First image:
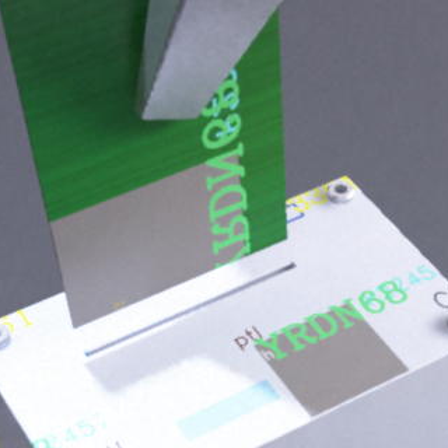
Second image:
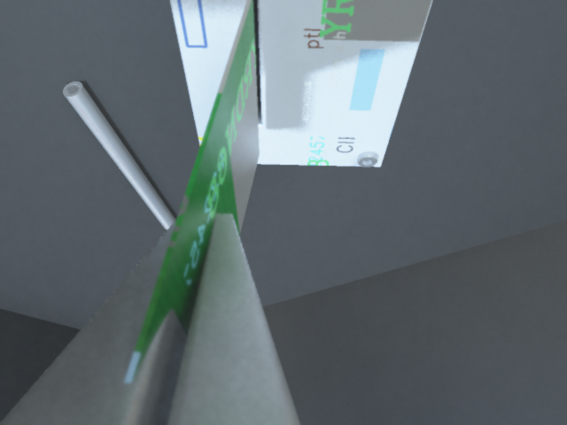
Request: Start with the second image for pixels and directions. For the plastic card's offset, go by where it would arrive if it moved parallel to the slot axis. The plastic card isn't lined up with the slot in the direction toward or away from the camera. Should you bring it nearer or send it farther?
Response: Nearer
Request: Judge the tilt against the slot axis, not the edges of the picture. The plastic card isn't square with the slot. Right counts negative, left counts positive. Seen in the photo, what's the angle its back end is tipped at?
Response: 9°
